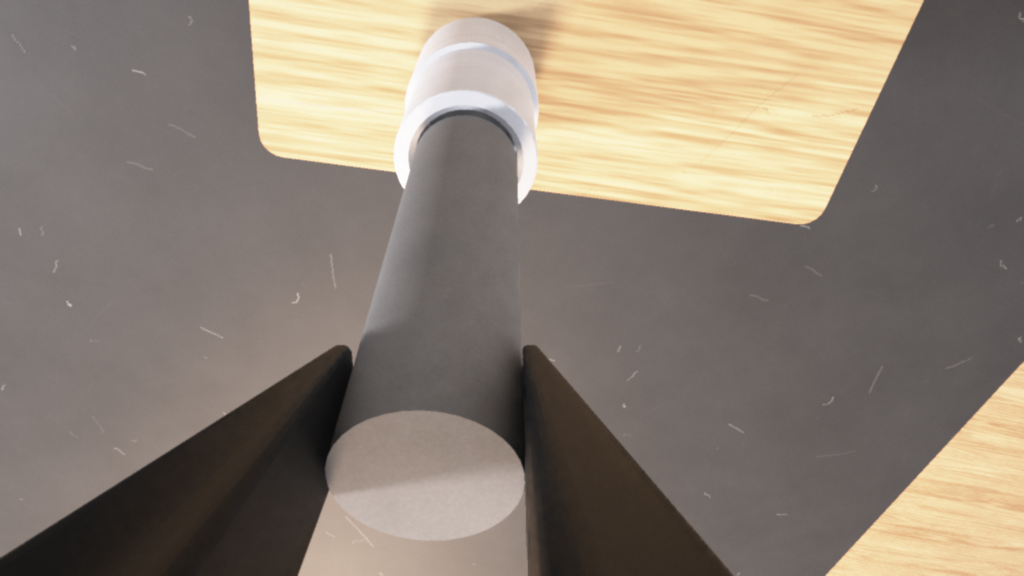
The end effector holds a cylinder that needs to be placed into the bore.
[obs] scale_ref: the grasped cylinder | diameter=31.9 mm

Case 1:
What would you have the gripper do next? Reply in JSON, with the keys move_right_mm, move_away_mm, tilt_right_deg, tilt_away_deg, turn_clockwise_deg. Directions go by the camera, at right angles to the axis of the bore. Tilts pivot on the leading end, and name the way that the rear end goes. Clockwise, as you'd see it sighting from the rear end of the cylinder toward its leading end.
{"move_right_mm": 0.0, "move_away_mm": 0.1, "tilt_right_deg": 0, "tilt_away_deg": 0, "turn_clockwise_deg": 0}
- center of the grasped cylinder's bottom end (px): (465, 165)
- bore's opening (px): (466, 161)
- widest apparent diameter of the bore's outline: 103 px
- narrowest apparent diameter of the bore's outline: 95 px
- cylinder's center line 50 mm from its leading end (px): (454, 251)
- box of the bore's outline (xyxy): [414, 112, 517, 207]
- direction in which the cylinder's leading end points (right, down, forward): [0.00, -0.58, 0.82]
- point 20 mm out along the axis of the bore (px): (462, 191)
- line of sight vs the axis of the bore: 25 deg
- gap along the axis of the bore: 0.27 cm
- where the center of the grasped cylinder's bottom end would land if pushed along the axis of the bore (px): (466, 161)
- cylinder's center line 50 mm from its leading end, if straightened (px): (455, 251)
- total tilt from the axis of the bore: 0 deg
